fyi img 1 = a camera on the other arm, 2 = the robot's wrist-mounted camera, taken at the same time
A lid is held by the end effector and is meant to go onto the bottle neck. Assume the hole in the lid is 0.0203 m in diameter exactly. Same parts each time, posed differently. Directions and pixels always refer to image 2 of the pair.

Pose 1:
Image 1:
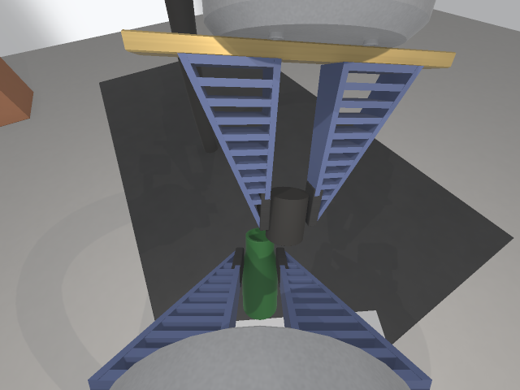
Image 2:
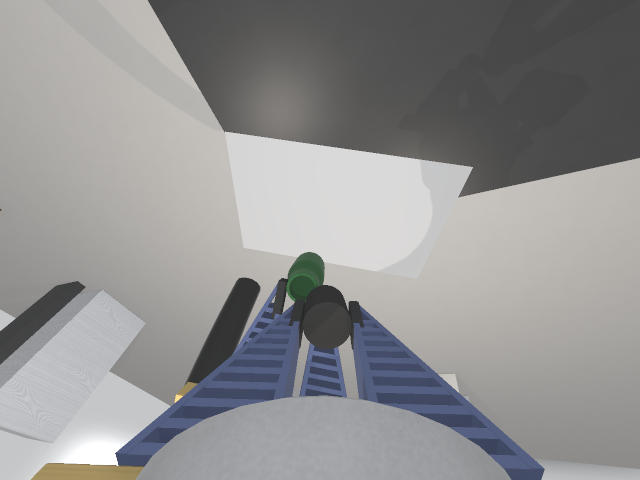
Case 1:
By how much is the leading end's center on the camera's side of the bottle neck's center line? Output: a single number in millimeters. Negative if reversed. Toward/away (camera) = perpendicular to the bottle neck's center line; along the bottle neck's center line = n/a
-6

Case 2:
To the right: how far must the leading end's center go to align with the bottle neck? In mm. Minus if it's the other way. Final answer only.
-15
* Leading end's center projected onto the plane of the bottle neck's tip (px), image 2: [325, 302]

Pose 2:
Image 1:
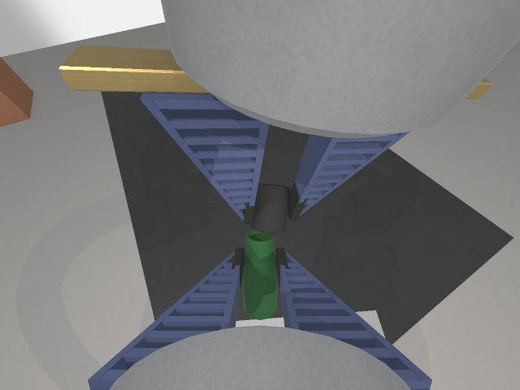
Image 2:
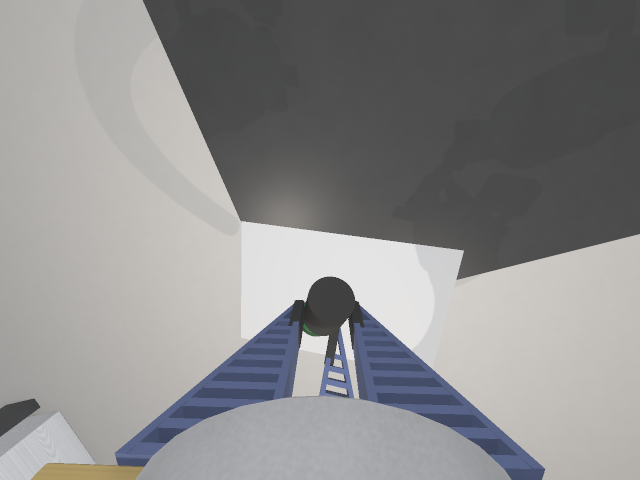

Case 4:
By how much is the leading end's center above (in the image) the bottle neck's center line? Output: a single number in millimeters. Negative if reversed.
0

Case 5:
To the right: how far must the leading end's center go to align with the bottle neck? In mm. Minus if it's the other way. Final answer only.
-5
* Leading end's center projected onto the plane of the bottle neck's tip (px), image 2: [323, 315]

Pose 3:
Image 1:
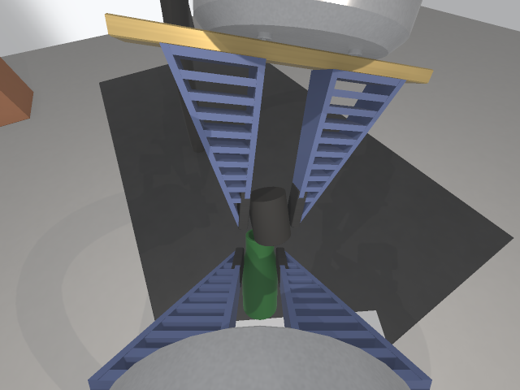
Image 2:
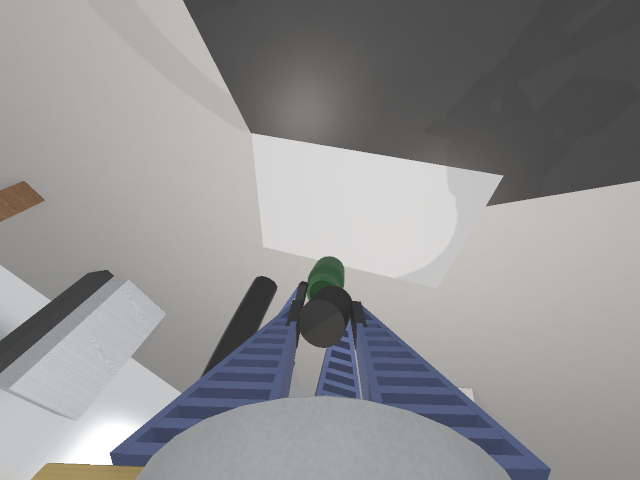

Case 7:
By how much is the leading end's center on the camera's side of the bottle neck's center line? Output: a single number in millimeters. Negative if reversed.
-5

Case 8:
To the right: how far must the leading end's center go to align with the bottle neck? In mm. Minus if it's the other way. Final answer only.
-8
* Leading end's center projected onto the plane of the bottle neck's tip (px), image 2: [333, 303]

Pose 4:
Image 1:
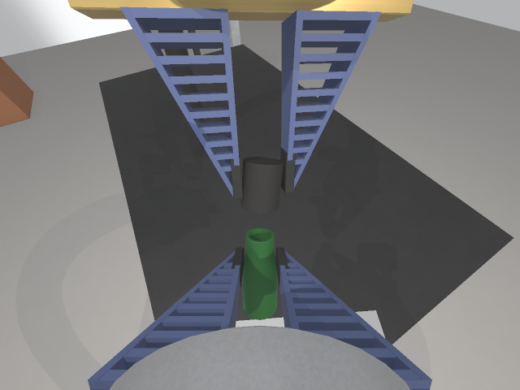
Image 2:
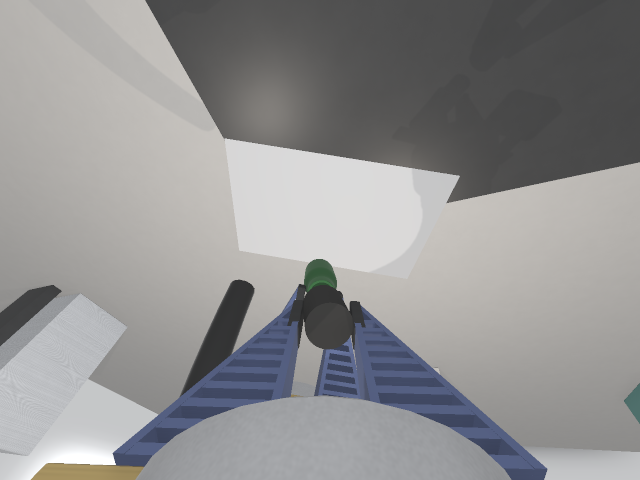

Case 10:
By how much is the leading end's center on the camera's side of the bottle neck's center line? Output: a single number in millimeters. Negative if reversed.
0

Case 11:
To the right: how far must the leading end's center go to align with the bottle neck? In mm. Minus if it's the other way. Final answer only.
0
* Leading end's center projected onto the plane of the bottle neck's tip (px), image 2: [321, 293]
